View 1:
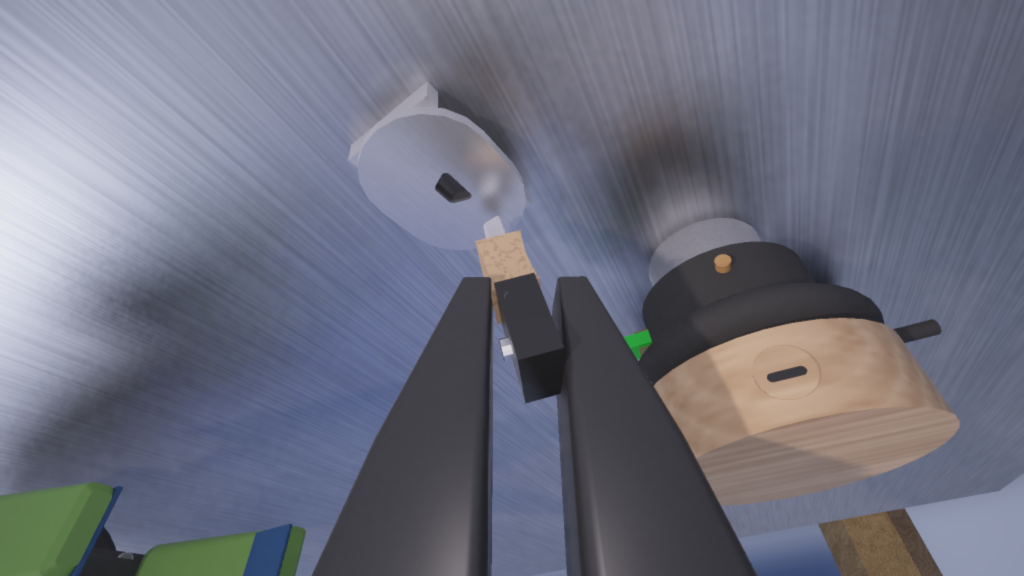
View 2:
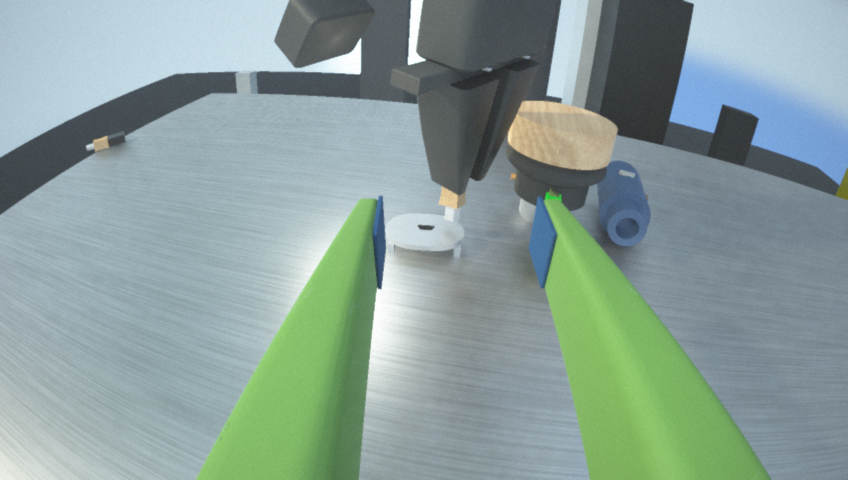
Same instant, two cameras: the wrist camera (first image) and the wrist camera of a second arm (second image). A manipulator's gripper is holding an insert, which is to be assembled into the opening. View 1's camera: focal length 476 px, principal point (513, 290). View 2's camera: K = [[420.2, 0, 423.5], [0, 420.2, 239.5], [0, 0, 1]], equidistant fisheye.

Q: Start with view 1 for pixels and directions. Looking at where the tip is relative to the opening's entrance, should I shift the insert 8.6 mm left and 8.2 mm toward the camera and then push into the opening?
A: Not yet. Tilt the insert's rear end 8 degrees left and 5 degrees away from the camera, pivoting on its tip. Twist it 31 degrees counterclockwise, as seen from its rear end. Then make that move, and guide it straight in.
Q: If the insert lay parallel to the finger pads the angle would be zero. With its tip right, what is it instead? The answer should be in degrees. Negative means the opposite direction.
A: -13
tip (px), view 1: (493, 229)
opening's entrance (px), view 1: (451, 190)
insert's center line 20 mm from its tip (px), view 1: (514, 292)
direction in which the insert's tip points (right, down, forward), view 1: [-0.24, -0.70, 0.67]
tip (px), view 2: (450, 219)
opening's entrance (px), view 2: (426, 227)
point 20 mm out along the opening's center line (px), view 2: (428, 191)
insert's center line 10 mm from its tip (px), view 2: (452, 200)
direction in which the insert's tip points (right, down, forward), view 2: [-0.08, 0.91, 0.40]
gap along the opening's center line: 4.3 mm
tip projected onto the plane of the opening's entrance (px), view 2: (449, 227)
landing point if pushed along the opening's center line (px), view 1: (491, 216)
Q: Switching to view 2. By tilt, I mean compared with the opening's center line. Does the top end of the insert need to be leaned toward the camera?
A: Yes
